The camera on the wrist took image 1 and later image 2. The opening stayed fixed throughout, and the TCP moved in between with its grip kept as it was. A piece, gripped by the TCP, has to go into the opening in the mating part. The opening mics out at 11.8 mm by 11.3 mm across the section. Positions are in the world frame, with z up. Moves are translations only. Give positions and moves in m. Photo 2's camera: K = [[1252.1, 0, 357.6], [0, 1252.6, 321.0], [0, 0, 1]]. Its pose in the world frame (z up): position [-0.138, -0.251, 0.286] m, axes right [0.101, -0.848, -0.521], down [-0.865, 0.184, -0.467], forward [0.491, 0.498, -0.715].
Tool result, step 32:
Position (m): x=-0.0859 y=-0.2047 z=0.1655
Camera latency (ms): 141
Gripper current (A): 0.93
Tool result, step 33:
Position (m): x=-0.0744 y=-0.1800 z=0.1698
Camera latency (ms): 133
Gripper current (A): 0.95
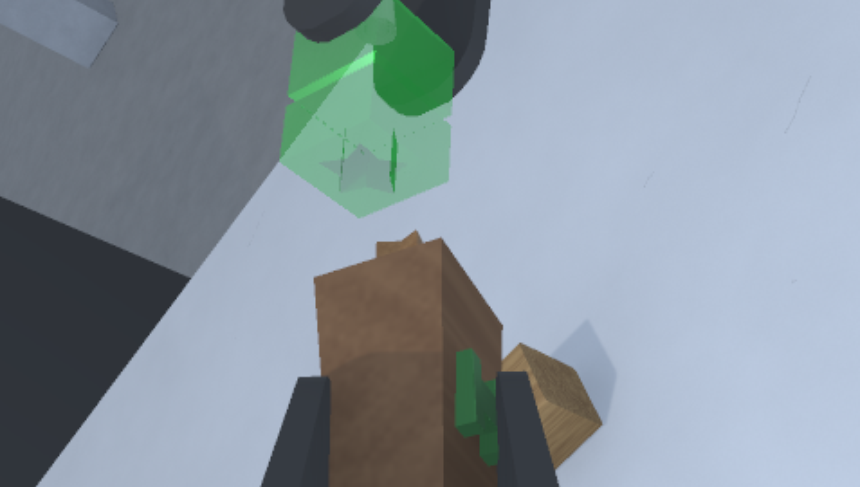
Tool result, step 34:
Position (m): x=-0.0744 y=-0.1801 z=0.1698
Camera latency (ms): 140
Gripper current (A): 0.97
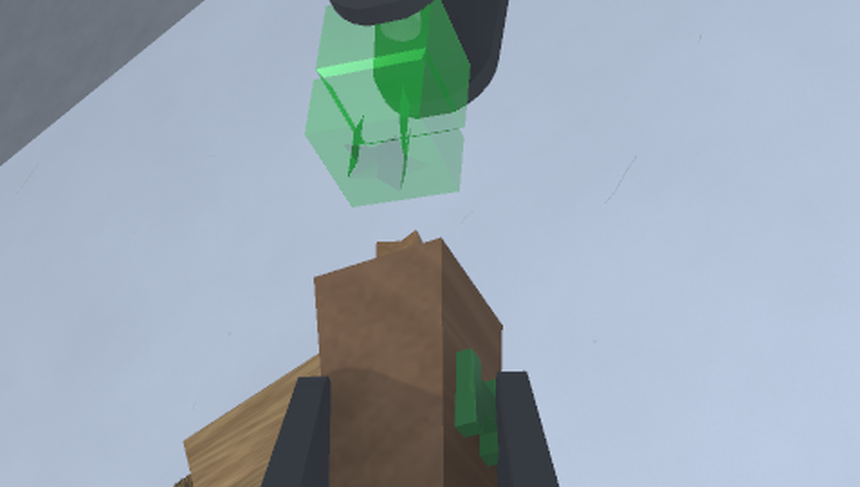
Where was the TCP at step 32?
x=-0.0859 y=-0.2047 z=0.1655
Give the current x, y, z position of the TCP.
x=-0.0744 y=-0.1801 z=0.1698
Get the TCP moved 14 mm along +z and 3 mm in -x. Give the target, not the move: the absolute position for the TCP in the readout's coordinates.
x=-0.0774 y=-0.1801 z=0.1838
